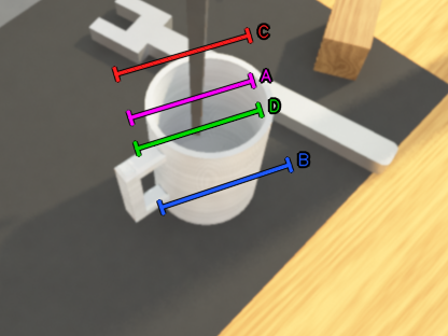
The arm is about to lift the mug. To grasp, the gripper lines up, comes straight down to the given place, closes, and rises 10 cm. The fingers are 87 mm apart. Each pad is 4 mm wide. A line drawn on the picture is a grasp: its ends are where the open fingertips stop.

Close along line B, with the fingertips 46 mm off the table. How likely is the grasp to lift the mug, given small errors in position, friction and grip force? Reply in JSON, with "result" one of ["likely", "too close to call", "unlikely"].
{"result": "unlikely"}
